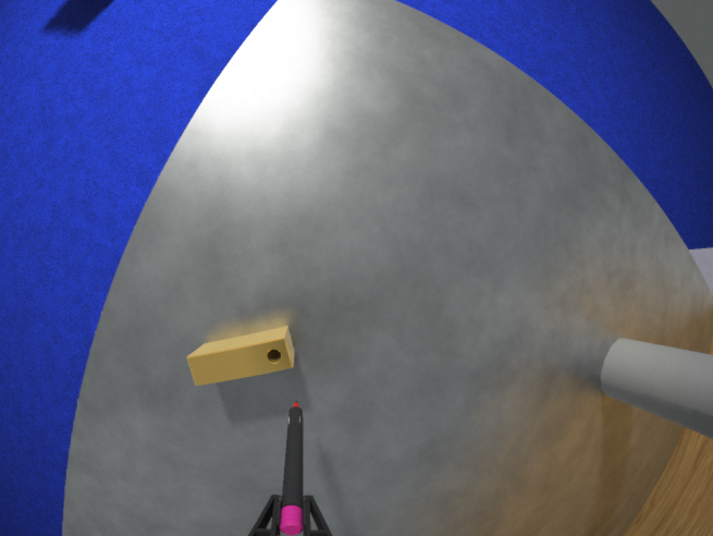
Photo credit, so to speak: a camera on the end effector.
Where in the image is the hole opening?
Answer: x=274, y=356
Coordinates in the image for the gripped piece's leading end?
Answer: x=296, y=401
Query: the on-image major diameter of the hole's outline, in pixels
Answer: 14 px
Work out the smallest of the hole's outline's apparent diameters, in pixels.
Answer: 13 px
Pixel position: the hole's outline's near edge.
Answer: x=274, y=349
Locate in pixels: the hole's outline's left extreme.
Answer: x=267, y=355
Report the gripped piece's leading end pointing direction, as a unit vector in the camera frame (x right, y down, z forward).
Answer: [-0.03, 0.00, 1.00]
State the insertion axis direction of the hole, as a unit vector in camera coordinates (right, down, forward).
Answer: [-0.03, 0.06, 1.00]
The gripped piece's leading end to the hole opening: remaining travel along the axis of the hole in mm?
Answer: 3.0 mm
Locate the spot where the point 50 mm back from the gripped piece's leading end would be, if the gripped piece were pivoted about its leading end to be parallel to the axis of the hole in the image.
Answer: x=294, y=439
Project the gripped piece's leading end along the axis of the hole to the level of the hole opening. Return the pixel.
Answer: x=296, y=399
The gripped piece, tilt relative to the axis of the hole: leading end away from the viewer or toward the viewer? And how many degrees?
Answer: Toward, 3.8°
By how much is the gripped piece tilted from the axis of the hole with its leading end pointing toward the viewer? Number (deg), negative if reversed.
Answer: 3.8
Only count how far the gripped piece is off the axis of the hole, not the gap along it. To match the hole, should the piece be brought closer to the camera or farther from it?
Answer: Closer
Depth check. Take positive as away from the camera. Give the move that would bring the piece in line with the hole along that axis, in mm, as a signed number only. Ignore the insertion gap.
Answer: -28.1
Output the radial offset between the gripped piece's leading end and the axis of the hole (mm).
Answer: 33.8 mm
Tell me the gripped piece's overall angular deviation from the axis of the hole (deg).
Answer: 3.9°
